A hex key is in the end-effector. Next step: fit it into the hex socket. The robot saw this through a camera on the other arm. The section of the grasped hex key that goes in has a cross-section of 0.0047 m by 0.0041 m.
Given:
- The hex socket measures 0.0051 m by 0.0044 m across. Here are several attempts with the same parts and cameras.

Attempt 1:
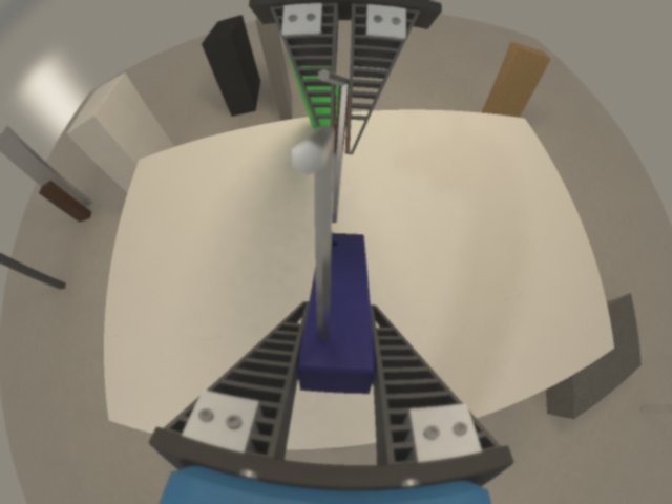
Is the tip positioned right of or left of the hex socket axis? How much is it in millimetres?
left, 0.2 mm
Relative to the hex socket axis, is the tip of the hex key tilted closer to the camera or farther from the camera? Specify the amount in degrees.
0°

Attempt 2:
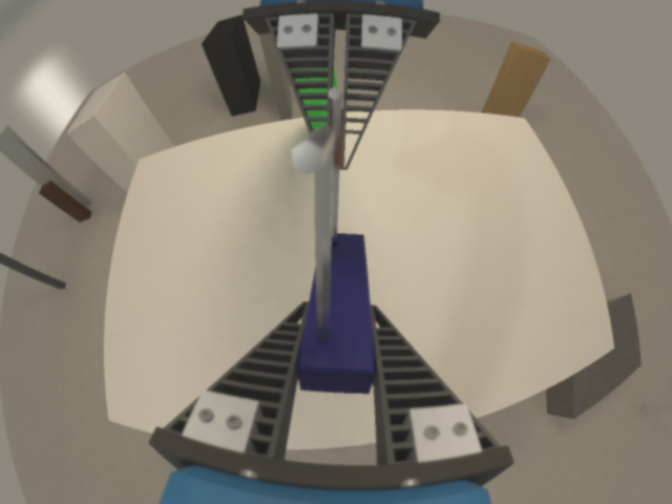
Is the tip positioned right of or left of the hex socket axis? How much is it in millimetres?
0.0 mm
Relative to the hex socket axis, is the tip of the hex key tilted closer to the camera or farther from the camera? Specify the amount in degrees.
0°

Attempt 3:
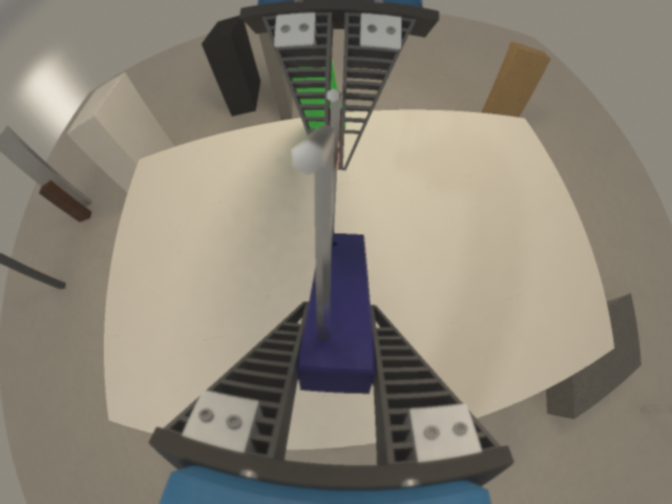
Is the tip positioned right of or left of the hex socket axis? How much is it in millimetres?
left, 1.7 mm
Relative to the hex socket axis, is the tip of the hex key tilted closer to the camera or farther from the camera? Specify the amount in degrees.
farther, 2°

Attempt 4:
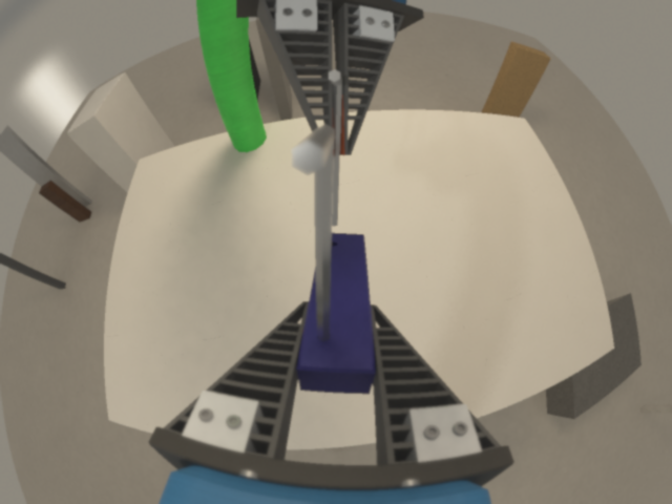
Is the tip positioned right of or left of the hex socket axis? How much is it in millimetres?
0.0 mm
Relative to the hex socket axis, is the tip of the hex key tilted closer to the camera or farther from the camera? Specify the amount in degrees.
0°

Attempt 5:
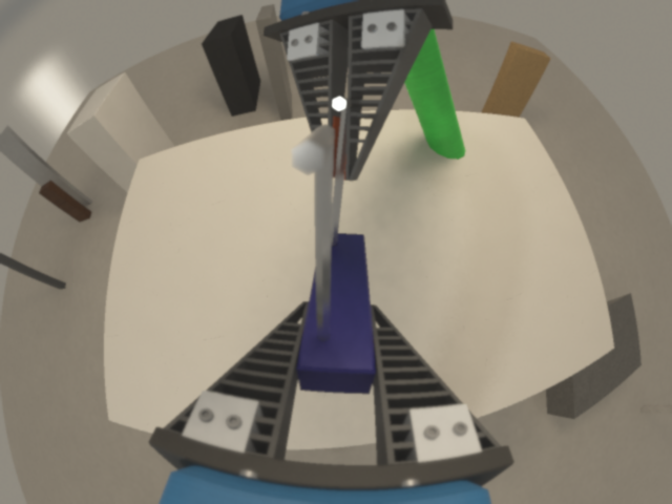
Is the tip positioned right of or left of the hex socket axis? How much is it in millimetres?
left, 0.2 mm
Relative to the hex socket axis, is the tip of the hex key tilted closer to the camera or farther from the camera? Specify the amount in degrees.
farther, 1°

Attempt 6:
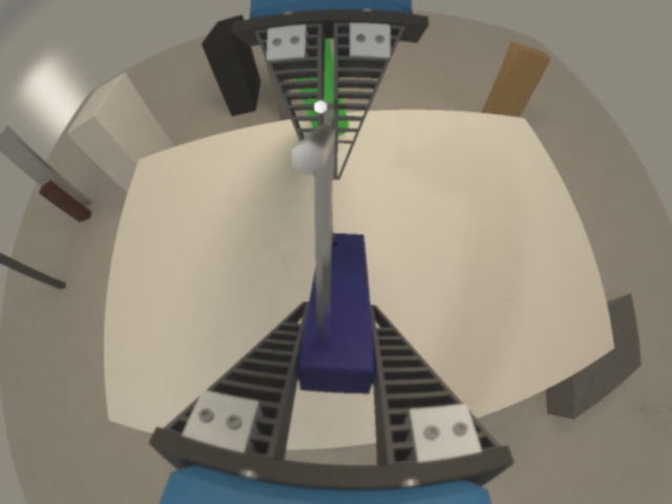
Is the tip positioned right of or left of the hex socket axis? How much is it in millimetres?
left, 2.2 mm
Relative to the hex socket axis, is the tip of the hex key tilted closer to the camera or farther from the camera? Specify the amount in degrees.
0°

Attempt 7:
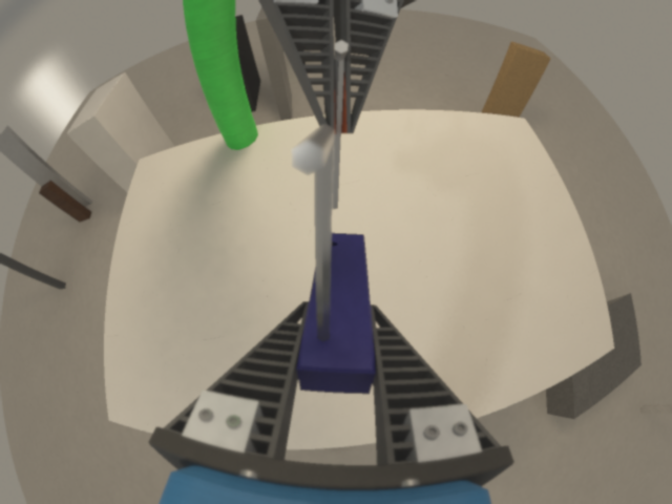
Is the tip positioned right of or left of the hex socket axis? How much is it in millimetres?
left, 0.2 mm
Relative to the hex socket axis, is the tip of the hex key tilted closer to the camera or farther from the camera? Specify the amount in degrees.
farther, 2°

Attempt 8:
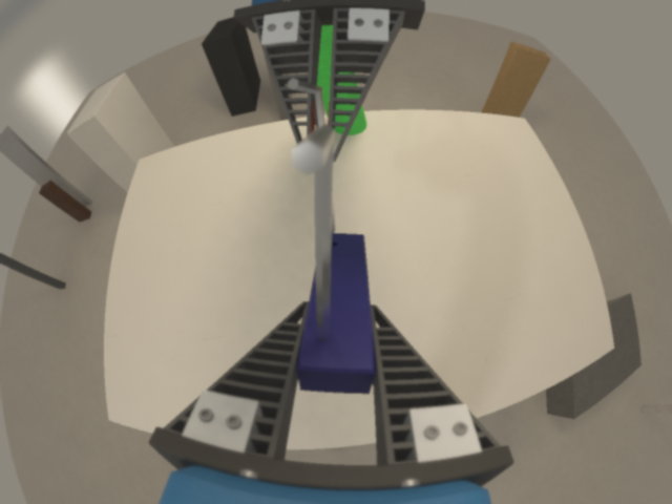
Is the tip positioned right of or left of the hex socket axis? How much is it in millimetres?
left, 0.9 mm
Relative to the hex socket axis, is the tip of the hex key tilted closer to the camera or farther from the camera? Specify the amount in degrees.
closer, 5°
